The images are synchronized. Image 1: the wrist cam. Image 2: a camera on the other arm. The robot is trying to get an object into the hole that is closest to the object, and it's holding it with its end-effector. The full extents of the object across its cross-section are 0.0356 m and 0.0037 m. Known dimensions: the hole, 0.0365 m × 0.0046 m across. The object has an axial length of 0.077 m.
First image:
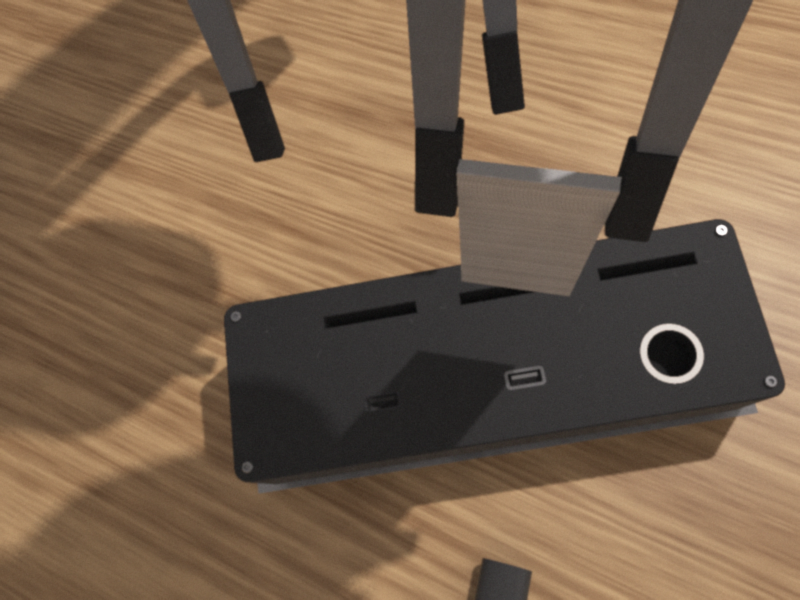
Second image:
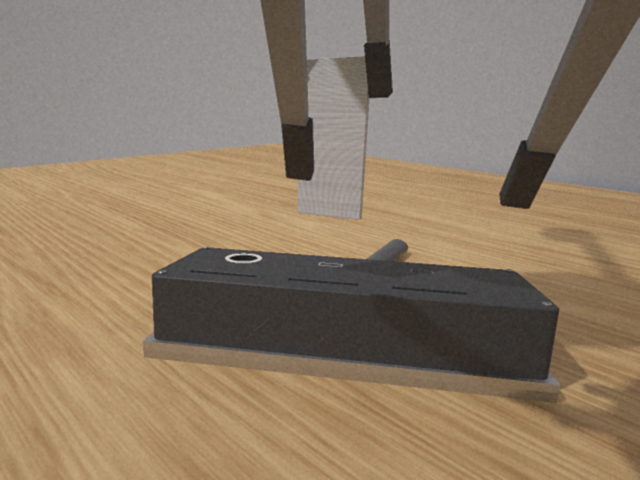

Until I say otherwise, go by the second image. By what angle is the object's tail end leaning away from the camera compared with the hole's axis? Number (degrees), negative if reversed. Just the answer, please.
0

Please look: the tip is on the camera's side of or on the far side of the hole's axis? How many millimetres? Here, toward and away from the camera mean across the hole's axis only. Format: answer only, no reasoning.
Far side, 8.0 mm

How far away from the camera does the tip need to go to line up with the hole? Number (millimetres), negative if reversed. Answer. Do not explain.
-8.0

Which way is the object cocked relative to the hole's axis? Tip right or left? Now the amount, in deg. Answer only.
0°

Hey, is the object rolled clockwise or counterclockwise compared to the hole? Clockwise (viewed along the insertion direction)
Clockwise

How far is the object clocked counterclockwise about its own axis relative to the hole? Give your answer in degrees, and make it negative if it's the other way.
-19
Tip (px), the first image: (515, 283)
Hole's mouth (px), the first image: (506, 290)
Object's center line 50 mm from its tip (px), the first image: (527, 224)
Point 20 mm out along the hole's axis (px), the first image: (509, 274)
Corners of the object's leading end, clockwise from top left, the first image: (463, 271), (570, 286), (569, 296), (461, 281)
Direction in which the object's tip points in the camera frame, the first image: [0.11, 0.29, 0.95]
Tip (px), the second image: (328, 216)
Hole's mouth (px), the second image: (323, 281)
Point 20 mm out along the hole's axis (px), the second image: (325, 244)
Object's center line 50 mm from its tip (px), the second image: (333, 117)
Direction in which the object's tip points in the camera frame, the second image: [-0.04, 0.98, 0.20]
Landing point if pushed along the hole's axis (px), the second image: (325, 277)
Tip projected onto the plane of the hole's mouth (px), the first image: (510, 311)
